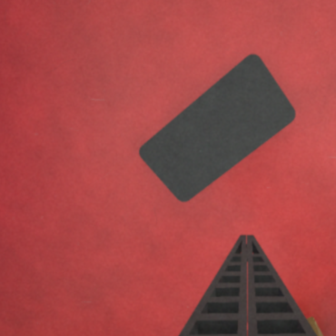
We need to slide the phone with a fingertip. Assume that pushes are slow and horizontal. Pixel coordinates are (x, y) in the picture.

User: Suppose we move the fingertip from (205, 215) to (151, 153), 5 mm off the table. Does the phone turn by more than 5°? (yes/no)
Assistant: yes
